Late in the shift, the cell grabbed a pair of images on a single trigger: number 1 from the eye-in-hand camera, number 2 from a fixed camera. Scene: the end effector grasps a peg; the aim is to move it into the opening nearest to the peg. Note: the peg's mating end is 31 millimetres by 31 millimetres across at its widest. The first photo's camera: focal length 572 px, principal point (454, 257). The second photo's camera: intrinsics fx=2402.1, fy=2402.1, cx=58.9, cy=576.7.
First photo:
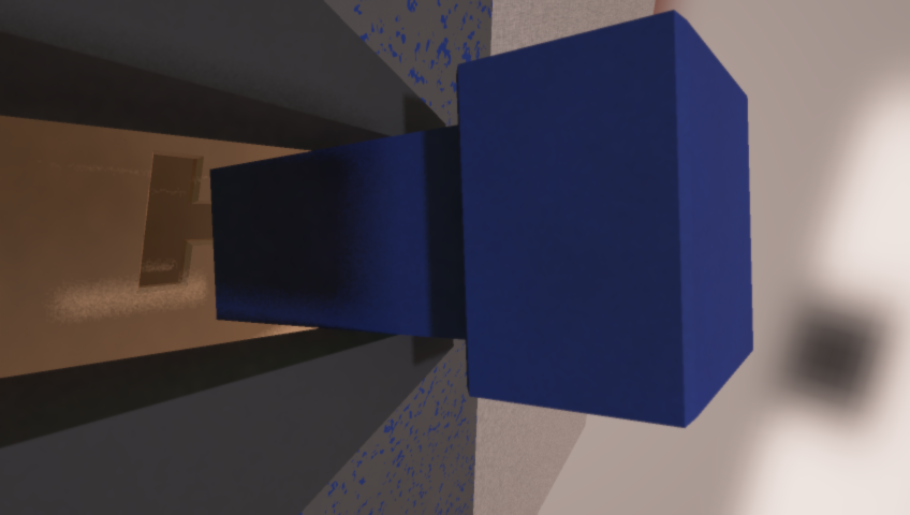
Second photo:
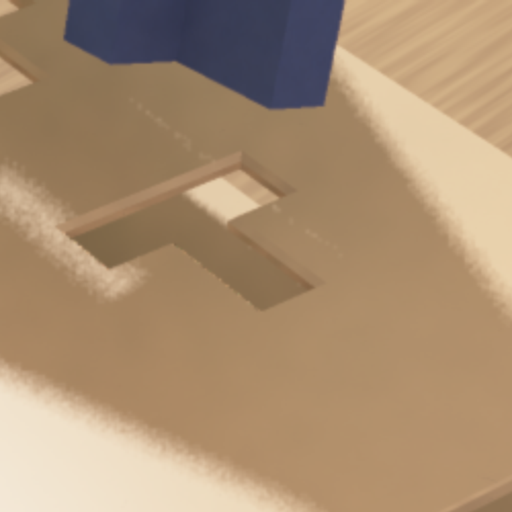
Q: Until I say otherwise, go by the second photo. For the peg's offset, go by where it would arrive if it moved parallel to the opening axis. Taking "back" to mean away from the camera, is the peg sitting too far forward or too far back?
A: too far back

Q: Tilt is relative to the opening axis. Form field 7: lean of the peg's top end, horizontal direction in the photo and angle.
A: Right, 8.6°

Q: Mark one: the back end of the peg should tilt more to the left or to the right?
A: left

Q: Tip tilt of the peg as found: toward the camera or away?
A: As found, the tip is tilted 15.3° toward the camera.

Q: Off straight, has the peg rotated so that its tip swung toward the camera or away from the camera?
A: Toward the camera

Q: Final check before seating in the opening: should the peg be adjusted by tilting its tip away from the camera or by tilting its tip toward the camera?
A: It should be adjusted by tilting its tip 15.3° away from the camera.
